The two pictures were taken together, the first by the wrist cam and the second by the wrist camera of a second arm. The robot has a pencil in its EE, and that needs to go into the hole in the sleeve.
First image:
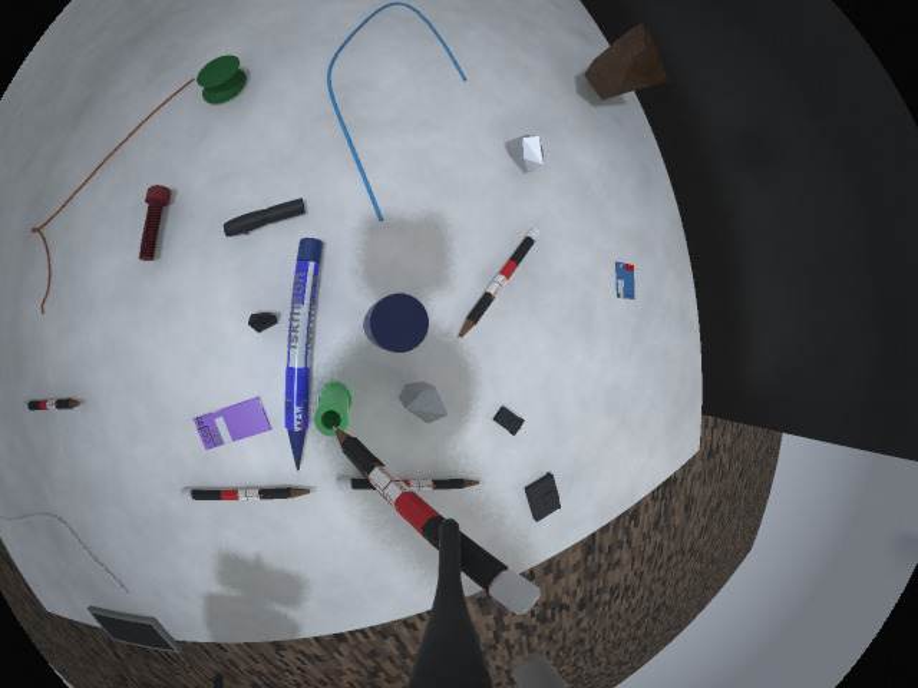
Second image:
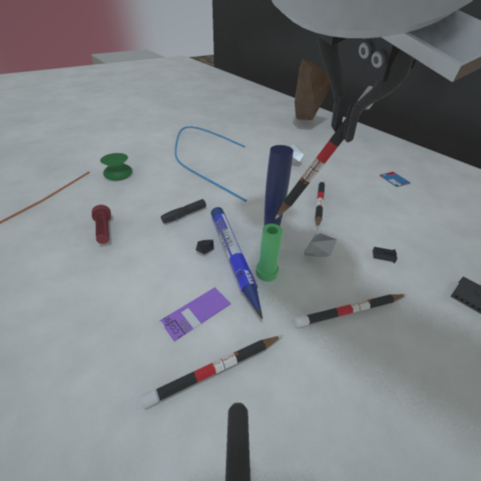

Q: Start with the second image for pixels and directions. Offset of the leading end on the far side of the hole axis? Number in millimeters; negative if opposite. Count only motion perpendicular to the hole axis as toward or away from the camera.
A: 1
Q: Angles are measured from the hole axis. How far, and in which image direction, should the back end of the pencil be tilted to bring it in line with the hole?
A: 26° to the left
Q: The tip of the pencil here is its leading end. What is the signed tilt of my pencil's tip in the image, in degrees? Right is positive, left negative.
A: -26°
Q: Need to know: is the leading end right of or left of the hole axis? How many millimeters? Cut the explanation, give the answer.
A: right, 1 mm
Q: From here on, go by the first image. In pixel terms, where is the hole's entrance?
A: (331, 420)
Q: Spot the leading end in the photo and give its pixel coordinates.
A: (333, 427)
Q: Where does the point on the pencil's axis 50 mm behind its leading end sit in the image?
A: (396, 493)
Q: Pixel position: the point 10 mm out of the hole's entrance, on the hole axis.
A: (330, 426)
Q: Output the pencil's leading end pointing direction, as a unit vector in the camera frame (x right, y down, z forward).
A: [-0.66, -0.22, 0.72]
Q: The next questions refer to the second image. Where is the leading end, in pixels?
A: (275, 218)
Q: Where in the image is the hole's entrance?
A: (272, 230)
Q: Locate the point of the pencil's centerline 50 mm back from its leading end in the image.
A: (316, 165)
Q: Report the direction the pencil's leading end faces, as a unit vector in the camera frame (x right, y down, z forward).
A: [-0.46, 0.65, 0.60]
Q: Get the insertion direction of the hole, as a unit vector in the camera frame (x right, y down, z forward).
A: [-0.03, 0.74, 0.67]
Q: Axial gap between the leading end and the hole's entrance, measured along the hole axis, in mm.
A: 11 mm
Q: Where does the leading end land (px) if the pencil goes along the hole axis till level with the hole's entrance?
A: (274, 229)
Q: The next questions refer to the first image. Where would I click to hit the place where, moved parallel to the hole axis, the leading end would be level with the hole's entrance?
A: (334, 419)
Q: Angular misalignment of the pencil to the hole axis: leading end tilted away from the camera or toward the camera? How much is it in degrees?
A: toward, 5 degrees
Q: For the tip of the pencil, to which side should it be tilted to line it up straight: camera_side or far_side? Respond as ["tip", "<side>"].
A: ["tip", "far_side"]
